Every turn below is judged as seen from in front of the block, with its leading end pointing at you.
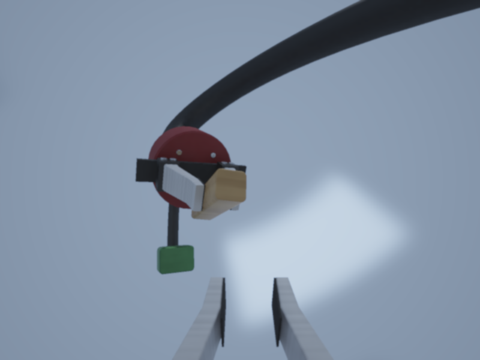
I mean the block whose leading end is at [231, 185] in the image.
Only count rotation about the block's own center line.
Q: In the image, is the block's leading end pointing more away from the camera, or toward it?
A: toward

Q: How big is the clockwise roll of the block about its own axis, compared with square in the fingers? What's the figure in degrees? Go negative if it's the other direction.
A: 7

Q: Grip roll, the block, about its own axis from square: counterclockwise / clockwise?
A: clockwise
